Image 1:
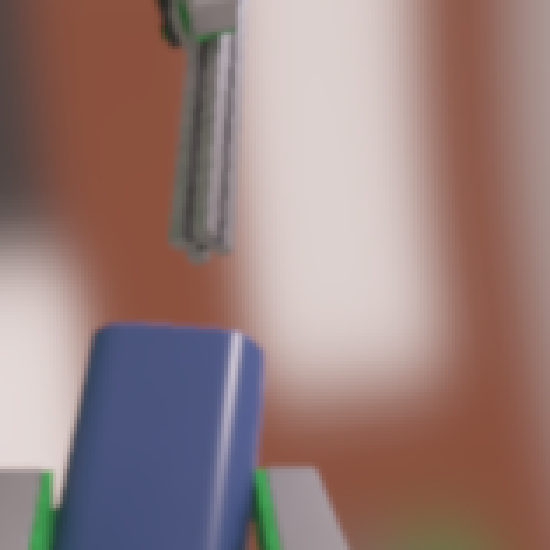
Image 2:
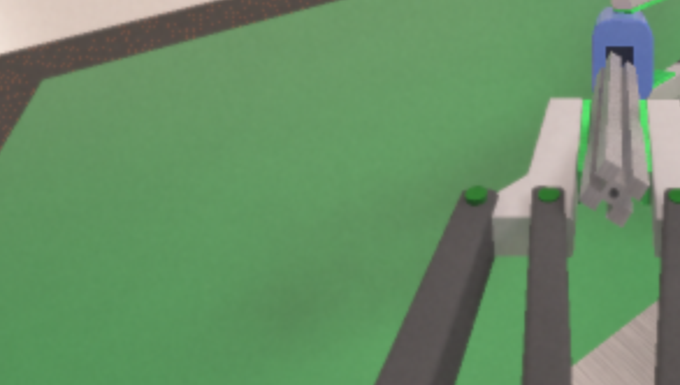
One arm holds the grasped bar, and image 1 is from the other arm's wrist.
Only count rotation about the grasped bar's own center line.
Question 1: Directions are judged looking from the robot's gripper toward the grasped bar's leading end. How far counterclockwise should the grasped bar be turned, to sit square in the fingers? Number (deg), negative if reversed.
+31.7

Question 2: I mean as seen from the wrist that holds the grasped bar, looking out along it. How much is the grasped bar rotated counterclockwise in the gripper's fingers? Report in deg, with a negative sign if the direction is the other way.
-31.7
